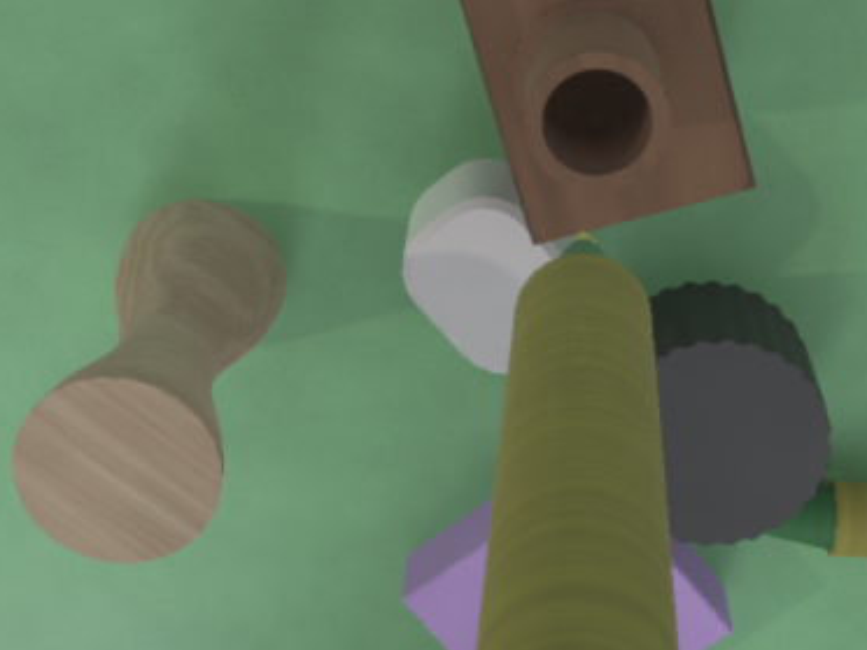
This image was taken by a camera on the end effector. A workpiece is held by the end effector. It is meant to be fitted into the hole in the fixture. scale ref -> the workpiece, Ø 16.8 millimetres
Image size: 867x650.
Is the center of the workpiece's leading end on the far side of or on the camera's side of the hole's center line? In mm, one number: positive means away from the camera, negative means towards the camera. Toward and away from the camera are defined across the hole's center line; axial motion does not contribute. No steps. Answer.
6.0
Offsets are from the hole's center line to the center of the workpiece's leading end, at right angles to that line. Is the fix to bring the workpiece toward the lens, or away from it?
Toward the lens, 6.0 mm.
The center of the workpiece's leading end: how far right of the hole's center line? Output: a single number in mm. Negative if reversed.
-3.6
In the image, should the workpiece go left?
No
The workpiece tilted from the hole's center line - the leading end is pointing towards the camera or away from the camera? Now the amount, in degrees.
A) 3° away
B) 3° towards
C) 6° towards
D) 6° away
A
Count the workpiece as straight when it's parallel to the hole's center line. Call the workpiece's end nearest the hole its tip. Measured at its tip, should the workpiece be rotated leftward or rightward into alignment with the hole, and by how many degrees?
Leftward, 2°
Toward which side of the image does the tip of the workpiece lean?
Right
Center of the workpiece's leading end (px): (583, 237)
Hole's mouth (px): (597, 122)
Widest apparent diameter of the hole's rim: 111 px
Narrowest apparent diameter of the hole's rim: 106 px
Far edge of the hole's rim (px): (602, 175)
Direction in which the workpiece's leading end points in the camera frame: [0.02, -0.34, 0.94]
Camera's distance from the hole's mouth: 28.3 cm
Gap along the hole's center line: 33.2 mm
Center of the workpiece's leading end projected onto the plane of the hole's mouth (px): (577, 162)
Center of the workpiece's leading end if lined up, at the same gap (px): (605, 194)
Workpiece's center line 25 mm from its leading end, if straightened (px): (589, 307)
